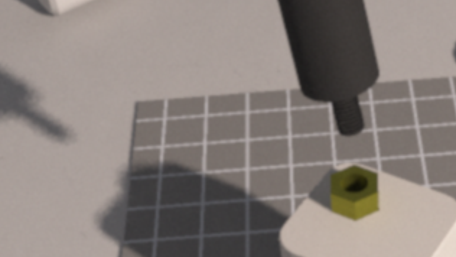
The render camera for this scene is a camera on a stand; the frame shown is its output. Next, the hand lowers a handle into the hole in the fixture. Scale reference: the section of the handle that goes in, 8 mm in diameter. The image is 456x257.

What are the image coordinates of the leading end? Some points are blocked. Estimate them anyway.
(351, 128)
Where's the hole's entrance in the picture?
(354, 183)
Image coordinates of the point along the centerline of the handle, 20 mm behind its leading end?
(337, 68)
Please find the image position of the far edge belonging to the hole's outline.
(353, 173)
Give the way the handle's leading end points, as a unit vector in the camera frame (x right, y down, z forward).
[0.21, 0.74, 0.63]
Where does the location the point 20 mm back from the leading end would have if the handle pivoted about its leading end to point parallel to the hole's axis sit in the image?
(348, 72)
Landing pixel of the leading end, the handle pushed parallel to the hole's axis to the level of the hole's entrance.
(355, 191)
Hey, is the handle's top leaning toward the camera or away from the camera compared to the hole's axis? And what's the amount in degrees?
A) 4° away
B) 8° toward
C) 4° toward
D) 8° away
D
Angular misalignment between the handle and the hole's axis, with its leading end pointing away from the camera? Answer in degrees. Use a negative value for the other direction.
-8
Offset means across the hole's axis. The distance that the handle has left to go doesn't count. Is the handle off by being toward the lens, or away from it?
Toward the lens, 3.4 mm.
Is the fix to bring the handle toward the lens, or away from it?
Away from the lens, 3.4 mm.
